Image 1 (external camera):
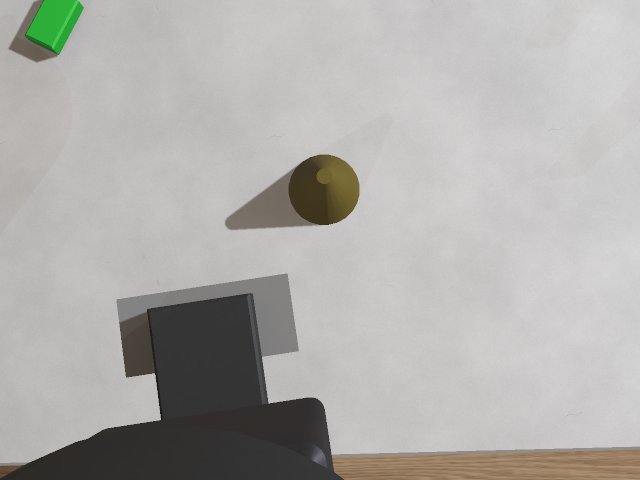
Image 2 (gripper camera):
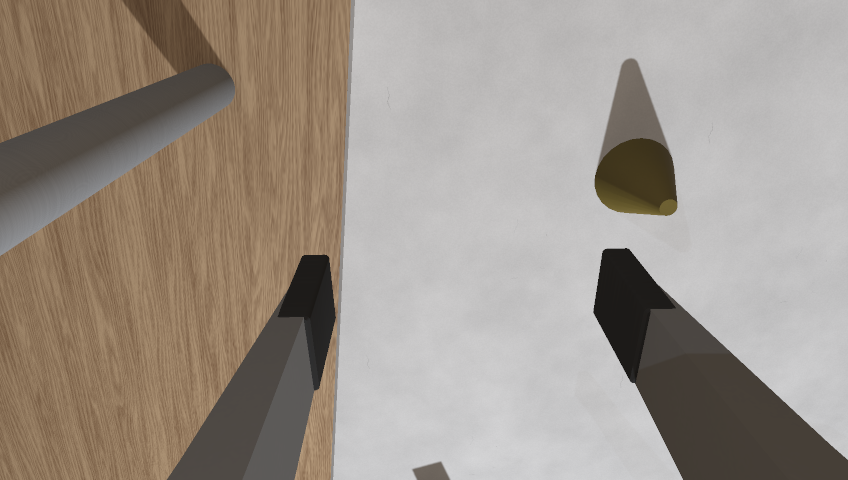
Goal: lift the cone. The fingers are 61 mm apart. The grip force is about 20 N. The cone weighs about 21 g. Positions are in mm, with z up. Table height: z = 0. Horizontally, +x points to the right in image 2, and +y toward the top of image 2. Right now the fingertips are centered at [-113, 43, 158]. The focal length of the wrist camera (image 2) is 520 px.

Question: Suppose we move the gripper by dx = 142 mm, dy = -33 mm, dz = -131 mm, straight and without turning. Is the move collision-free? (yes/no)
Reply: no

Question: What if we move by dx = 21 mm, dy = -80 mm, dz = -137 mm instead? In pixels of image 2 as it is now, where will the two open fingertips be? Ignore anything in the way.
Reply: [419, 280] and [533, 277]

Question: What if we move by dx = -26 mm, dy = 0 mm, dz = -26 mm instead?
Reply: [252, 239] and [474, 234]

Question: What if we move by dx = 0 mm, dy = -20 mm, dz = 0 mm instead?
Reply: [339, 356] and [585, 350]

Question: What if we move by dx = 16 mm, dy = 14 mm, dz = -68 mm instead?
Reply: [405, 145] and [586, 141]

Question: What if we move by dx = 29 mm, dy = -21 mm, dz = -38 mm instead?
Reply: [447, 280] and [641, 276]

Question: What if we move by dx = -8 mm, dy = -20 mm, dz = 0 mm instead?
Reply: [306, 356] and [552, 350]

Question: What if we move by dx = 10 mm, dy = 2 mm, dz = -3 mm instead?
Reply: [375, 275] and [634, 269]

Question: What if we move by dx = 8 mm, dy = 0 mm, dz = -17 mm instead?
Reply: [373, 253] and [607, 248]
